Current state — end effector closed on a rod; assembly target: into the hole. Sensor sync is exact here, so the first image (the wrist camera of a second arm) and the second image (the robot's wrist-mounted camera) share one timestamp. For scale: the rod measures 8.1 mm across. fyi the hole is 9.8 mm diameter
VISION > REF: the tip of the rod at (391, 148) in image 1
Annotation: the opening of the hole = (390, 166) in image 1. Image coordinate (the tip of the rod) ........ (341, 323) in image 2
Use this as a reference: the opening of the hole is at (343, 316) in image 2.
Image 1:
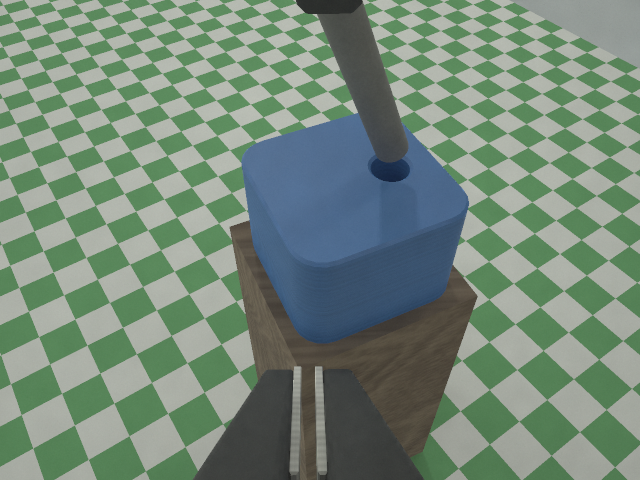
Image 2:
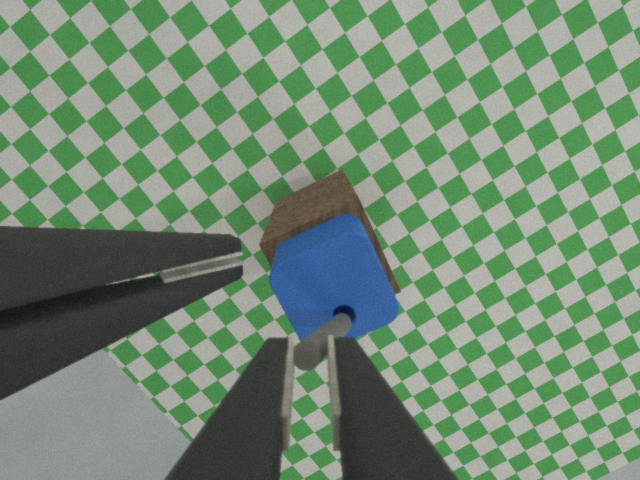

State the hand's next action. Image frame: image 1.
Swing the rod's tail end 16° right and 17° away from the camera, pivoting on its tip. Move the rod 1.4 mm away from the camera. Then guide it straight in.
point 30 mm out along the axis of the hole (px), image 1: (403, 56)
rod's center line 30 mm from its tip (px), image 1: (358, 59)
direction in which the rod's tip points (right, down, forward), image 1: [0.32, 0.43, 0.85]
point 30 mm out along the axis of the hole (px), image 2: (349, 354)
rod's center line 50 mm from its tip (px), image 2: (313, 348)
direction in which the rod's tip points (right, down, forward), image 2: [0.21, 0.04, 0.98]
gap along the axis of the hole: 6.9 mm
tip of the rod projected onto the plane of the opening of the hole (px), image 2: (340, 315)
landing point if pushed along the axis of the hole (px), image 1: (389, 170)
